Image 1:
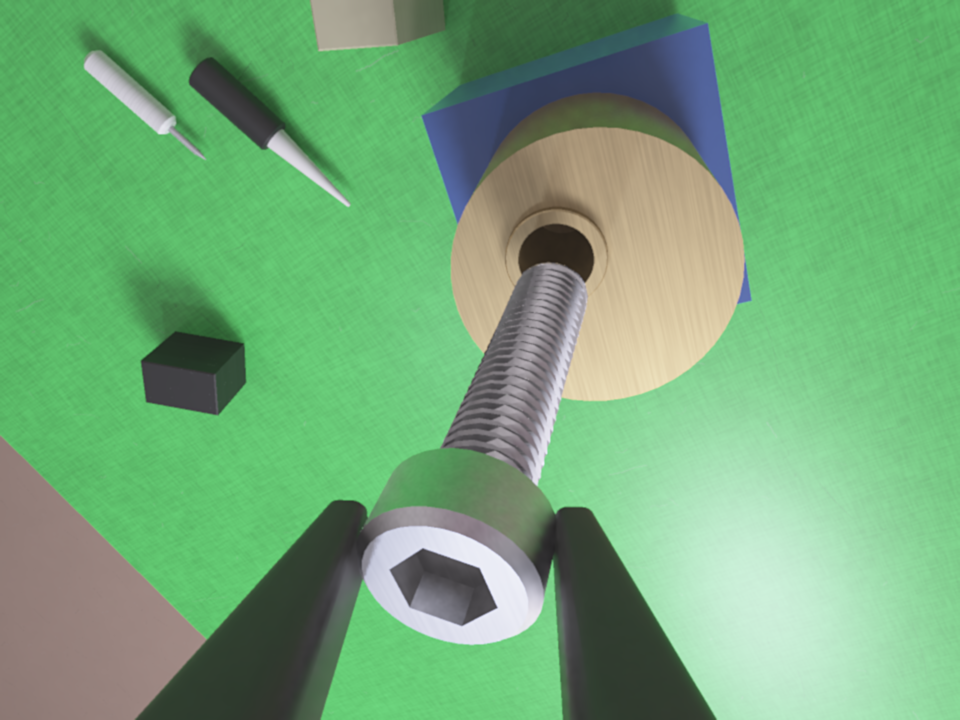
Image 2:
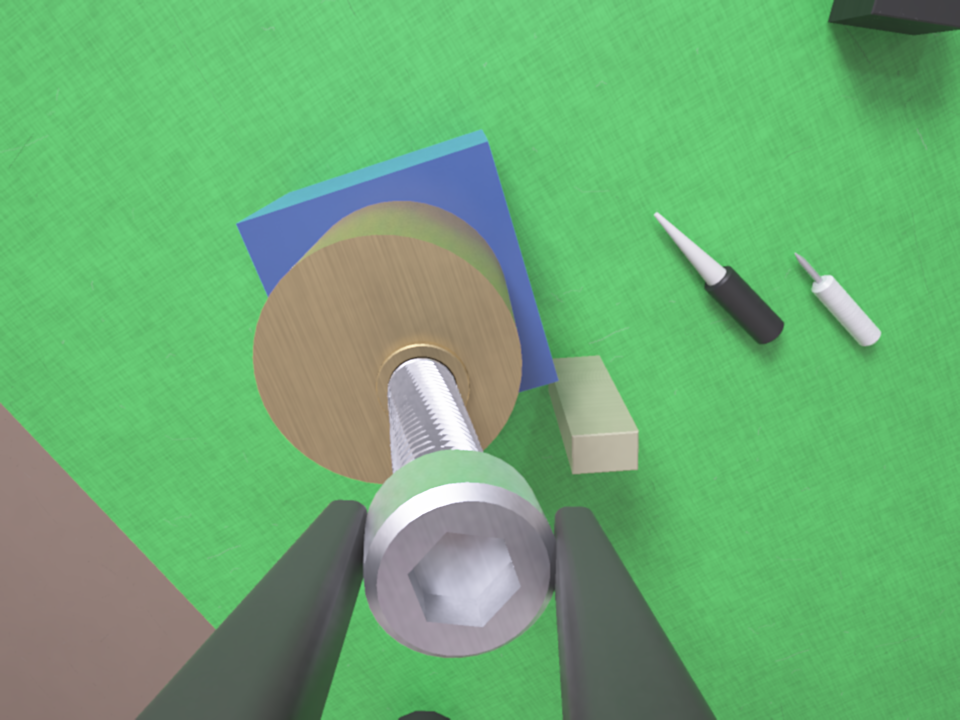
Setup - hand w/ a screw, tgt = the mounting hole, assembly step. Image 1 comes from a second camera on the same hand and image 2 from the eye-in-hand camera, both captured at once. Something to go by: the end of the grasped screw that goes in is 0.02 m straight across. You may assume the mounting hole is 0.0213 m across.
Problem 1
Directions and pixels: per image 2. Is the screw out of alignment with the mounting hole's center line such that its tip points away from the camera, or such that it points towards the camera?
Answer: away
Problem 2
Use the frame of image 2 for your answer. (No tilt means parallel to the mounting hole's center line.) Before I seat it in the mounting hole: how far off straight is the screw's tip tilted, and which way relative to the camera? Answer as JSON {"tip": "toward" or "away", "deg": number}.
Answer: {"tip": "away", "deg": 7}
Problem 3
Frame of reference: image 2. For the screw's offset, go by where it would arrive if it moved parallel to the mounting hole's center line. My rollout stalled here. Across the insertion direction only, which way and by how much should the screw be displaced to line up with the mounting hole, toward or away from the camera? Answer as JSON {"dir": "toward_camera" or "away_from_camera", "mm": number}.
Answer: {"dir": "away_from_camera", "mm": 5}
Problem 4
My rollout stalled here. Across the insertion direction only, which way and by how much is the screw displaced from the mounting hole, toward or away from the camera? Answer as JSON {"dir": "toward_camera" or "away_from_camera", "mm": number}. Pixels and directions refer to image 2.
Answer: {"dir": "toward_camera", "mm": 5}
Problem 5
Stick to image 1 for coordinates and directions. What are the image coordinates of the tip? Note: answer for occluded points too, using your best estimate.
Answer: [551, 294]
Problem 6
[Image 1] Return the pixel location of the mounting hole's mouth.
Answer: [555, 260]
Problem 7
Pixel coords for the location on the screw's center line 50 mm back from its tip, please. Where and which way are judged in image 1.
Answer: [510, 405]
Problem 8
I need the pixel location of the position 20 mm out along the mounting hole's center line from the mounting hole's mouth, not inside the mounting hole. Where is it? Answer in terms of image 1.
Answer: [552, 287]
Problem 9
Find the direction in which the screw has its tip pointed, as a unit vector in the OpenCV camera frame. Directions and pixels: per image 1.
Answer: [0.25, -0.54, 0.80]
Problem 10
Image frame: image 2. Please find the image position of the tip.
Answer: [421, 390]
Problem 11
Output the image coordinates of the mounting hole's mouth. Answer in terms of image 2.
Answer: [422, 388]
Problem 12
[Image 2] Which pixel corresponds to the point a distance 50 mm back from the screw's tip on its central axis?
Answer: [437, 458]
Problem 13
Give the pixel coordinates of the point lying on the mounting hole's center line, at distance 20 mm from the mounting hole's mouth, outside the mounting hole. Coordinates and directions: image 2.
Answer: [419, 417]
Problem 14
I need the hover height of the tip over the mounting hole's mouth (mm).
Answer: 13 mm
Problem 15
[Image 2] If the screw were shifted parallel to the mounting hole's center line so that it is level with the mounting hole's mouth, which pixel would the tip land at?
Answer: [423, 373]
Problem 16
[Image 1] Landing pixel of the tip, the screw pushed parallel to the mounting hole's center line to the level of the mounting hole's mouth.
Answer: [553, 277]
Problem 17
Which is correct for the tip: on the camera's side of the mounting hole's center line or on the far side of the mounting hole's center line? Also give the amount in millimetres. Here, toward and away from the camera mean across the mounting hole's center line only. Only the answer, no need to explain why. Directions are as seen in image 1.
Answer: far side, 5 mm
